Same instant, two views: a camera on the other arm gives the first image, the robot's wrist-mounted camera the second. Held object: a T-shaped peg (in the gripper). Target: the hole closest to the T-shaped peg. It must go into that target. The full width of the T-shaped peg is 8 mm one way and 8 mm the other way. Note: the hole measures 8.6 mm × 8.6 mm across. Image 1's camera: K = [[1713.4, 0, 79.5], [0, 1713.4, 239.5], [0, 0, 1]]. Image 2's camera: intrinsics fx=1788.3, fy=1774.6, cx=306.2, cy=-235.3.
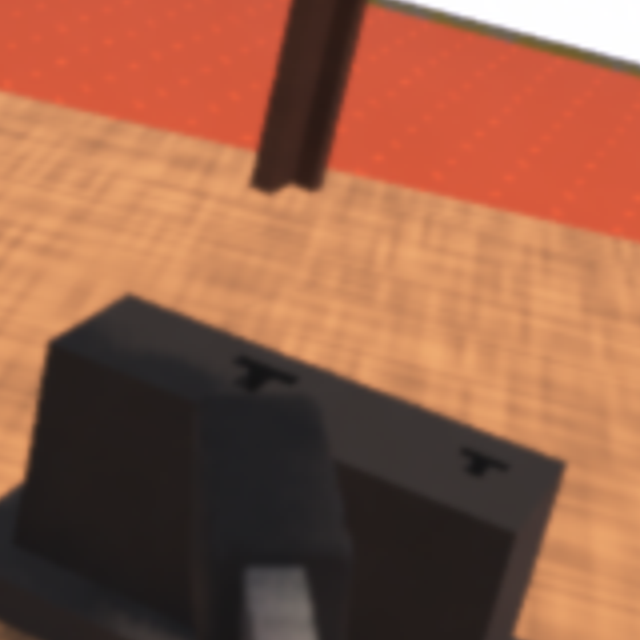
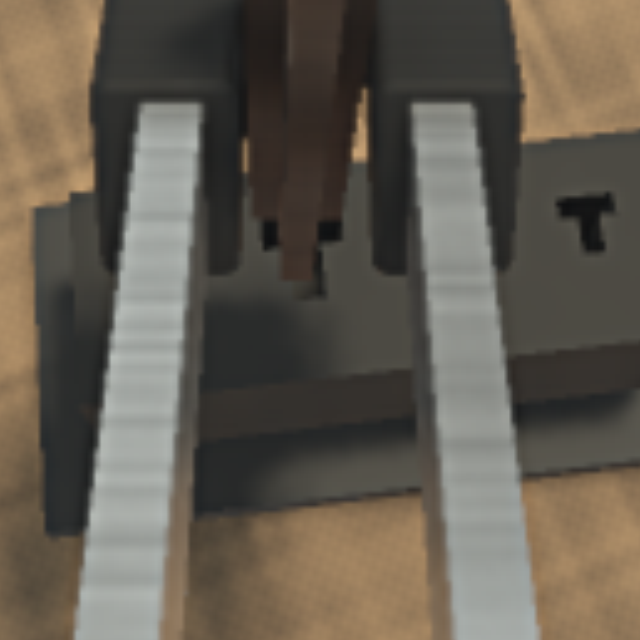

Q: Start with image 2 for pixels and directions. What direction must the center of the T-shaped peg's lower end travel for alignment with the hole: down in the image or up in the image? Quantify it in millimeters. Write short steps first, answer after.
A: Tip at (295, 234), hole at (305, 256)
Gap along the axis ≈ 26.7 mm
Pushed straight in, it lands at (297, 302)
Its miss has a component of 45.5 px down in the image
Scale that way ≈ 9.98 px/mm
Offset = 45.5 / 9.98 = 4.6 mm
Answer: 4.6 mm up
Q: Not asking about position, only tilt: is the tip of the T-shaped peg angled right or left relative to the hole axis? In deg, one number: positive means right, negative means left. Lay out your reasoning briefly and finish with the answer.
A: Tip at (295, 234)
50 mm back along its center line: (309, 48)
If it were straight, that would be at (291, 32)
The difference has a component of 17.8 px right
At about 15.96 px/mm, that's 17.8 / 15.96 = 1.1 mm
Its rear end leans asin(1.1 / 50) = 1° that way, so its tip points left
Answer: -1
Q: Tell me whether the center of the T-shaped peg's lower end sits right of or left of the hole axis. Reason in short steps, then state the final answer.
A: Tip at (295, 234), hole at (305, 256)
Gap along the axis ≈ 26.7 mm
Pushed straight in, it lands at (297, 302)
Its miss has a component of 8.4 px left
Scale that way ≈ 9.91 px/mm
Offset = 8.4 / 9.91 = 0.8 mm
Answer: Left
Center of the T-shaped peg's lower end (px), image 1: (276, 183)
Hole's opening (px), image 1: (256, 377)
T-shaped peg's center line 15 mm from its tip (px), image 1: (304, 63)
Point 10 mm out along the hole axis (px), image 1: (272, 305)
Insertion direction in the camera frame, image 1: [-0.16, 0.91, 0.38]
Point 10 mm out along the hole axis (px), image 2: (305, 231)
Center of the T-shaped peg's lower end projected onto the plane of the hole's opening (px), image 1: (231, 384)
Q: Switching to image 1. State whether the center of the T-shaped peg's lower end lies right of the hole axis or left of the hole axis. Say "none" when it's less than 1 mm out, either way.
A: Left
